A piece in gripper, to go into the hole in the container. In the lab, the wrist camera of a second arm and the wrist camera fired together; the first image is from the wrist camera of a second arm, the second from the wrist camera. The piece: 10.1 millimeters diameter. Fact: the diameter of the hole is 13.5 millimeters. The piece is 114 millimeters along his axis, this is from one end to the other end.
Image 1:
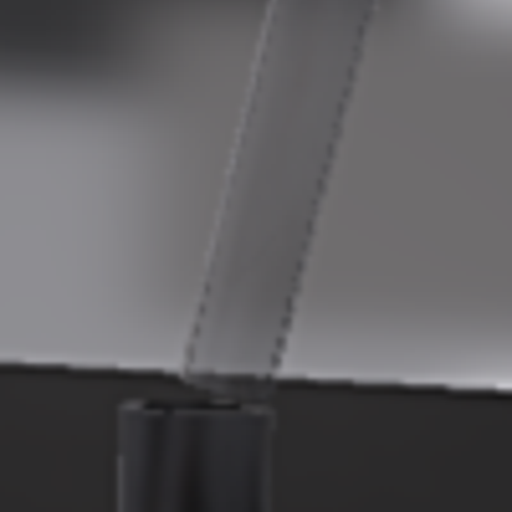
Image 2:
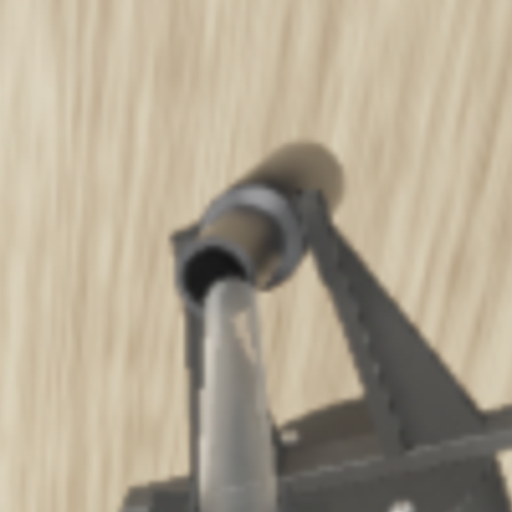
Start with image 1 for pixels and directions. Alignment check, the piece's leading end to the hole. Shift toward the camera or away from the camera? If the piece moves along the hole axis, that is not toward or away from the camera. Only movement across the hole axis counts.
Away
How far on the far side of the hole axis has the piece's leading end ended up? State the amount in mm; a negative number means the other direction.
-5.2
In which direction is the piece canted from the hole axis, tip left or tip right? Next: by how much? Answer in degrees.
Left, 12°
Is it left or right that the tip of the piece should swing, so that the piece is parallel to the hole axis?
Right
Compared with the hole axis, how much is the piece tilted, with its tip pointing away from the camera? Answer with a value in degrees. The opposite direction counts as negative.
5
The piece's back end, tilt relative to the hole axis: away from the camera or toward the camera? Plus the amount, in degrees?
Toward, 5°
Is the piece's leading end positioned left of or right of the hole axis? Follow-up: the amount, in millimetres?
Right, 3.0 mm
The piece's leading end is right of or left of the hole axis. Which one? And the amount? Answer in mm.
Right, 3.0 mm
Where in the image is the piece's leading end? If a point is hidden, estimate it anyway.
(224, 387)
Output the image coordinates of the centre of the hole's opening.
(196, 407)
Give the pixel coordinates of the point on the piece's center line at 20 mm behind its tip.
(272, 199)
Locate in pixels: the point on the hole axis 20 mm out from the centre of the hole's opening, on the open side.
(202, 224)
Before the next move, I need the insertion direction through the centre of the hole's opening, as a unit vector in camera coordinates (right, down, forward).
[-0.03, 0.98, 0.18]
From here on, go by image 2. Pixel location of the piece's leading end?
(233, 303)
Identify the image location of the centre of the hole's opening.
(214, 278)
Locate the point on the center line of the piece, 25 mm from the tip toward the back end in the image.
(234, 347)
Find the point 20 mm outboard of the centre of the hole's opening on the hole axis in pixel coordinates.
(188, 307)
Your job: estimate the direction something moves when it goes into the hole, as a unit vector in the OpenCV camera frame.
[0.20, -0.32, 0.92]
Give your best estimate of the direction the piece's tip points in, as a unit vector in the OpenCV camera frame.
[-0.03, -0.36, 0.93]
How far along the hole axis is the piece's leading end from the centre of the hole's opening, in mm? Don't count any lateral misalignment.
2.7 mm
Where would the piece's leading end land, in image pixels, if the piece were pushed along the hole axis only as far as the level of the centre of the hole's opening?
(236, 299)
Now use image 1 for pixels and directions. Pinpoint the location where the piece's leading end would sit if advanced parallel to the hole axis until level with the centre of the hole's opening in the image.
(223, 412)
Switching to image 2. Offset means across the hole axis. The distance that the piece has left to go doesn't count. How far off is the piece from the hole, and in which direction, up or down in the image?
4.0 mm down
